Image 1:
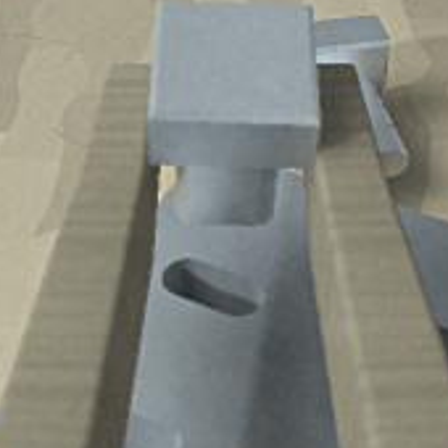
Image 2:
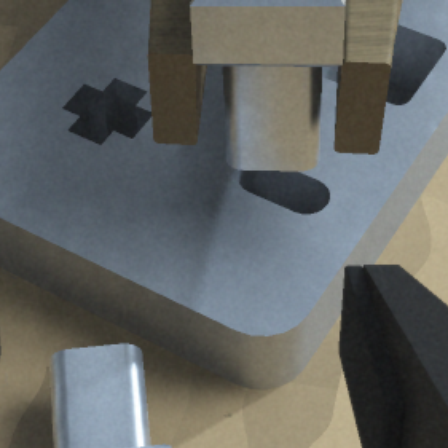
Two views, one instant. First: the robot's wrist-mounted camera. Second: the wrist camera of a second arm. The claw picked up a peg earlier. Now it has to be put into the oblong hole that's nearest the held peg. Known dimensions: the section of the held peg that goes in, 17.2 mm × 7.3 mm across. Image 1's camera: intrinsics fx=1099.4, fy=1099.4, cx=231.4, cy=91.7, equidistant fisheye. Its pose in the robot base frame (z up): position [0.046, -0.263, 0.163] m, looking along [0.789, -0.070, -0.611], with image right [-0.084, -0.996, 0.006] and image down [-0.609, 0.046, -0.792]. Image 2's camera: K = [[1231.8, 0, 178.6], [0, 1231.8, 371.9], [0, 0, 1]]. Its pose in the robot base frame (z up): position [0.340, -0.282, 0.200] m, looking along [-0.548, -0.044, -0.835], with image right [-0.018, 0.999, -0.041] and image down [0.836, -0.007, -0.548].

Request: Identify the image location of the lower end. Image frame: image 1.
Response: (224, 207)

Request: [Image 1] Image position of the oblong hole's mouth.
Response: (212, 286)

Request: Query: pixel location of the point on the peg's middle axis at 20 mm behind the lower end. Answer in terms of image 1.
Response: (229, 134)

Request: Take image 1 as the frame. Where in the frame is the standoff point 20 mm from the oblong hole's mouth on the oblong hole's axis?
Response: (211, 205)

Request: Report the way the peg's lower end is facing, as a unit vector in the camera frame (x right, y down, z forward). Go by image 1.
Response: [-0.04, 0.66, 0.75]

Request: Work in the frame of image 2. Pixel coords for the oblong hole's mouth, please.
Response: (283, 186)

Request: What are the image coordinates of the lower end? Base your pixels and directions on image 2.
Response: (272, 158)

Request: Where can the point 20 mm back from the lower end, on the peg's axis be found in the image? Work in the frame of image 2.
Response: (272, 63)

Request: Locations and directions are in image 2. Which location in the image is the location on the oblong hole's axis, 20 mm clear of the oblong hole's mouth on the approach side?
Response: (286, 111)

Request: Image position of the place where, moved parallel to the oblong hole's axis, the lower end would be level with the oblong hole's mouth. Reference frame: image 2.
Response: (271, 208)

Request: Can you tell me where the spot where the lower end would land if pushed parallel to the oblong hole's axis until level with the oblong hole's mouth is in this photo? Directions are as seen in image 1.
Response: (224, 262)

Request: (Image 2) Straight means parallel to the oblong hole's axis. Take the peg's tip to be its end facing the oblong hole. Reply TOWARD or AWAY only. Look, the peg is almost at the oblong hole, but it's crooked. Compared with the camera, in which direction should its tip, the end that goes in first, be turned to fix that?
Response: AWAY

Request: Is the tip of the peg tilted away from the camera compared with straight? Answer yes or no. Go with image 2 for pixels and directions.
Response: no

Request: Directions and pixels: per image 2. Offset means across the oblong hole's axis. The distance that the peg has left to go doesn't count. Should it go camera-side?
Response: No.

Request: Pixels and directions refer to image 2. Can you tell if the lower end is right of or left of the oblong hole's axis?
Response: left

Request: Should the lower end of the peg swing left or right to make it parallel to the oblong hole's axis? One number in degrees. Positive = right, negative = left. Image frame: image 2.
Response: -2

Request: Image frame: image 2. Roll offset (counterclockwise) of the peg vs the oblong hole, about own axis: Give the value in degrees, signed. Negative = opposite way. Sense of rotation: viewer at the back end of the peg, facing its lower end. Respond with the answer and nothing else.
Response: +26
